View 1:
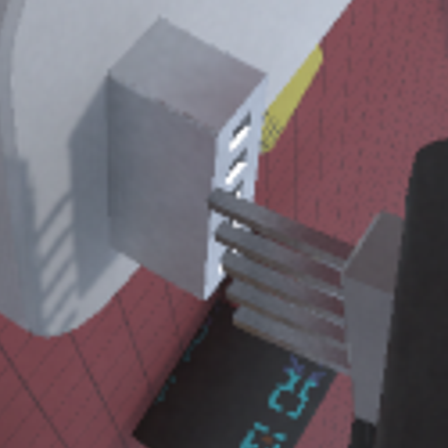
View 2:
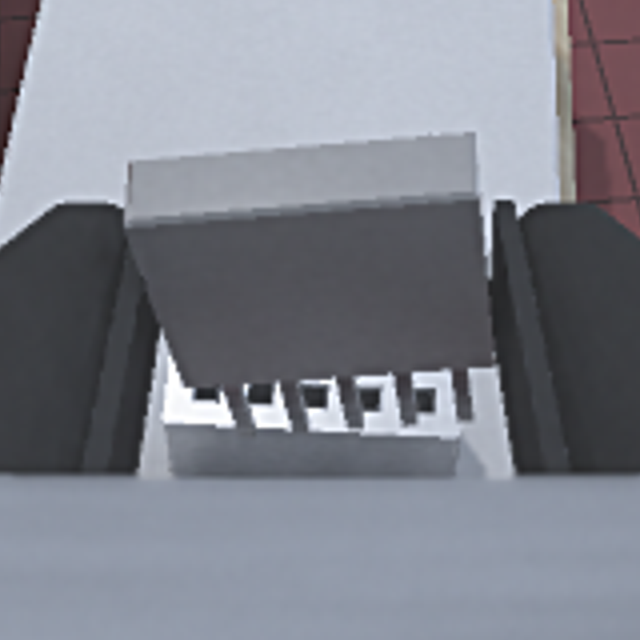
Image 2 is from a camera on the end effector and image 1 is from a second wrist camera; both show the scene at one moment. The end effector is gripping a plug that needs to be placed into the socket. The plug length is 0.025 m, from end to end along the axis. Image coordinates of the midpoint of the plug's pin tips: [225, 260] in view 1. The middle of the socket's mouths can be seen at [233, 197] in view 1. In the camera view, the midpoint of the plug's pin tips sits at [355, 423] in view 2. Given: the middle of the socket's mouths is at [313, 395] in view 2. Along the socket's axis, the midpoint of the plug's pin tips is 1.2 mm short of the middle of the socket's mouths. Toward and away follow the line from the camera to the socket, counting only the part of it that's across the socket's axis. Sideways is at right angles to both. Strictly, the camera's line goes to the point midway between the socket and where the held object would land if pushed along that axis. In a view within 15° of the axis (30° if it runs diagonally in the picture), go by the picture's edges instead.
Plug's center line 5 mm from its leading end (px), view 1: [303, 295]
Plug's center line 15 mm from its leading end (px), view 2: [324, 288]
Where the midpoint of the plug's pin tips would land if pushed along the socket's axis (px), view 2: [355, 432]
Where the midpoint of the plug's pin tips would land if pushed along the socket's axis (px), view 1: [208, 251]
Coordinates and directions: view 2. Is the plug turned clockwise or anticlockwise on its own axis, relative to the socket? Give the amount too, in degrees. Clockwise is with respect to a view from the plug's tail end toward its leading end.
3° anticlockwise
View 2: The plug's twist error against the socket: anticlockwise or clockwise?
The twist error is anticlockwise.
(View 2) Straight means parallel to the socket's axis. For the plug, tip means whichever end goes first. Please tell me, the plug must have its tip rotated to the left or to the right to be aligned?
To the left.
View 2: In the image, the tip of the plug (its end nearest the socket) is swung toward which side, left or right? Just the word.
right
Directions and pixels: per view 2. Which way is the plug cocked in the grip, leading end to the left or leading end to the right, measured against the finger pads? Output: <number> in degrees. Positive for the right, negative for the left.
+8
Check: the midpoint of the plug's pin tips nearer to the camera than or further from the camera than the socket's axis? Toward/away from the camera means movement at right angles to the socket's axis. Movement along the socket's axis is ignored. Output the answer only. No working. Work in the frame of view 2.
Nearer
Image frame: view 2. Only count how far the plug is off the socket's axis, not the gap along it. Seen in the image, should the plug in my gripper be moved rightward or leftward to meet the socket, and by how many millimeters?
Leftward, 2.7 mm
